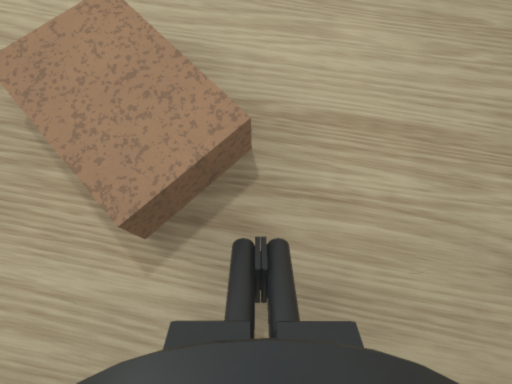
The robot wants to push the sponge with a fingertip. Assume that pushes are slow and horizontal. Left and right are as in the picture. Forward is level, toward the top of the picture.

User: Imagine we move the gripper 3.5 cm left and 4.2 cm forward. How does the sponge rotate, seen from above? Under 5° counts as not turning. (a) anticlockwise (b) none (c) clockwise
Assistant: b
